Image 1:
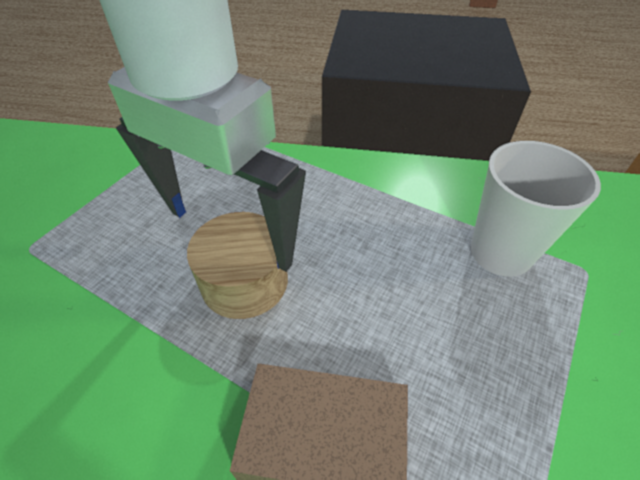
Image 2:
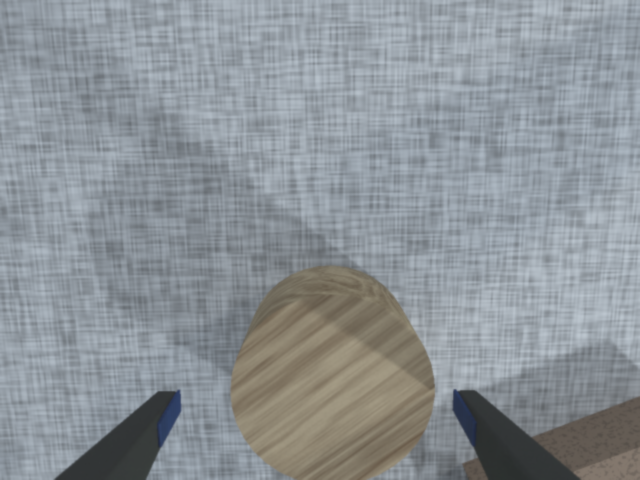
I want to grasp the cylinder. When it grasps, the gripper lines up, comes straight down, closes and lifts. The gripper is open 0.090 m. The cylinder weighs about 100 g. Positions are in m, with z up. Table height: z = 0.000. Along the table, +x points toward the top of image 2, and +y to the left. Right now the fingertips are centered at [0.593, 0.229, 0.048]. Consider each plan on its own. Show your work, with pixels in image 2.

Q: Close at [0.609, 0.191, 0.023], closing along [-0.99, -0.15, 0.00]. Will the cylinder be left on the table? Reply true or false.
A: Open fingertips: [402, 209] and [429, 433]
Their height above the table: 0.023 m
Way in: clear.
The fingers overlap it by 0.021 m from their tips.
They meet a corner or a slope.
That's too steep for friction to hold.
Answer: true

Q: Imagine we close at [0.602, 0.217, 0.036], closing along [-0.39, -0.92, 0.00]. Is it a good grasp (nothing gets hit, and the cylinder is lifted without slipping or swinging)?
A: Open fingertips: [232, 313] and [465, 405]
Their height above the table: 0.036 m
Way in: clear.
The fingers overlap it by 0.007 m from their tips.
Width at the pads: 0.067 m
Once gripped, the pads press on it about 15° from head-on.
Weight: about 100 g
Center of mass: [330, 365], 0.011 m horizontally from the middle of where it's gripped
The pads can hold that.
Answer: Yes

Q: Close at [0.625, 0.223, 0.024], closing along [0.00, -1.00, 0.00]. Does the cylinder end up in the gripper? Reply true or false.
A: Open fingertips: [211, 287] and [453, 287]
Their height above the table: 0.024 m
Way in: clear.
The fingers overlap it by 0.020 m from their tips.
They meet a corner or a slope.
That's too steep for friction to hold.
Answer: false

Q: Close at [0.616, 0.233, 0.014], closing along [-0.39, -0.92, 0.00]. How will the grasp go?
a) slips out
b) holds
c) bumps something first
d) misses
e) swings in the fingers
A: Open fingertips: [200, 260] and [409, 344]
Their height above the table: 0.014 m
Way in: a finger hits the cylinder at [423, 387].
Answer: c

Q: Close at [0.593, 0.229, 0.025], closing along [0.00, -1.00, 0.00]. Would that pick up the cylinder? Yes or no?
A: Open fingertips: [198, 369] and [435, 368]
Their height above the table: 0.025 m
Way in: clear.
The fingers overlap it by 0.018 m from their tips.
Width at the pads: 0.069 m
Once gripped, the pads press on it head-on.
Weight: about 100 g
Center of mass: [330, 365], 0.002 m horizontally from the middle of where it's gripped
The pads can hold that.
Answer: Yes
